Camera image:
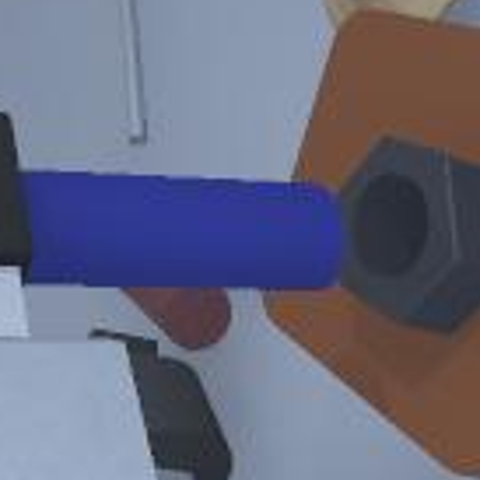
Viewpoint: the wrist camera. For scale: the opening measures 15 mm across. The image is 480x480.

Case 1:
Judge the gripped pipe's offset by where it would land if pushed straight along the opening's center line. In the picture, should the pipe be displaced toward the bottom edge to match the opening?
No

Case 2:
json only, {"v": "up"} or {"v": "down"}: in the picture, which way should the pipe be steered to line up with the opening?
{"v": "up"}

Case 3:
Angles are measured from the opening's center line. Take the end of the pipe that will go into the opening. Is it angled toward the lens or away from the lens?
Toward the lens

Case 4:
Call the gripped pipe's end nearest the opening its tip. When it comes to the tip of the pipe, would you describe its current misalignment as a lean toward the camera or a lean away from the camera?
Toward

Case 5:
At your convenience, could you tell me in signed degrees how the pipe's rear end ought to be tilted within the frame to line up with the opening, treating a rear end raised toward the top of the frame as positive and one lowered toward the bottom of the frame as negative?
+10°
